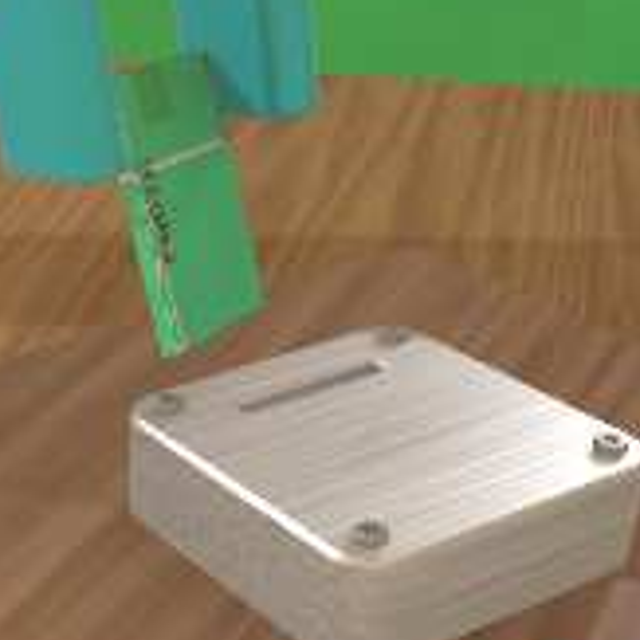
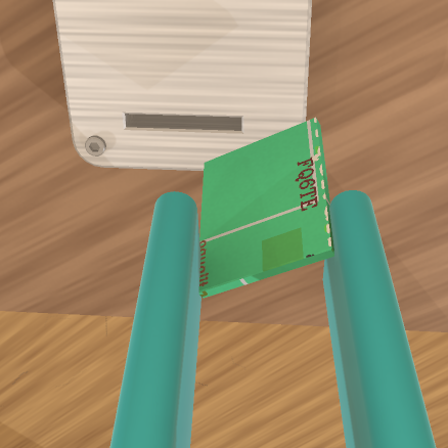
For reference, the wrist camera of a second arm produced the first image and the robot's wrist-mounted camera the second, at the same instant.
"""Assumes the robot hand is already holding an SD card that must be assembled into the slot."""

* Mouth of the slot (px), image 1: (312, 385)
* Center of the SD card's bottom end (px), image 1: (216, 330)
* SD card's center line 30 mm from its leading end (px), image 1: (157, 81)
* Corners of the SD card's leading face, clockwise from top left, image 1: (164, 358), (251, 307), (265, 305), (178, 356)
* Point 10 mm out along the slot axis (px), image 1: (318, 315)
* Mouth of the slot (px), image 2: (183, 122)
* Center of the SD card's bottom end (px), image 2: (260, 143)
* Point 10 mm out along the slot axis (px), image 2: (174, 139)
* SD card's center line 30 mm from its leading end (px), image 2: (264, 265)
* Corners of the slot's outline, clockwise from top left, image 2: (124, 114), (241, 117), (241, 131), (125, 127)
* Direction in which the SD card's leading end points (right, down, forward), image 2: [-0.01, -0.76, 0.65]
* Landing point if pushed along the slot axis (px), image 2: (264, 123)
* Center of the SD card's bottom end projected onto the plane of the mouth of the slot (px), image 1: (213, 418)
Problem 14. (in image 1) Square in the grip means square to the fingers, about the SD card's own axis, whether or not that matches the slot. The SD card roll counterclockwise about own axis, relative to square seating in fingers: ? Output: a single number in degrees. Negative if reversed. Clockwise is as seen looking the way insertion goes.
27
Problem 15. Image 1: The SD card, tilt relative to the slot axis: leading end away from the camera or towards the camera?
Towards
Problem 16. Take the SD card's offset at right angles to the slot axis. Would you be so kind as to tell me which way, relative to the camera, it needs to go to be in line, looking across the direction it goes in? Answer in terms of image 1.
Away from the camera
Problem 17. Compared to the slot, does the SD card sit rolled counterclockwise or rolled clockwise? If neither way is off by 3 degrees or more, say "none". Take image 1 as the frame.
Counterclockwise
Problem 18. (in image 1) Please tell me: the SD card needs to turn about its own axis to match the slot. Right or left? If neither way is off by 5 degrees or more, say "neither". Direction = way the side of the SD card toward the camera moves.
Left
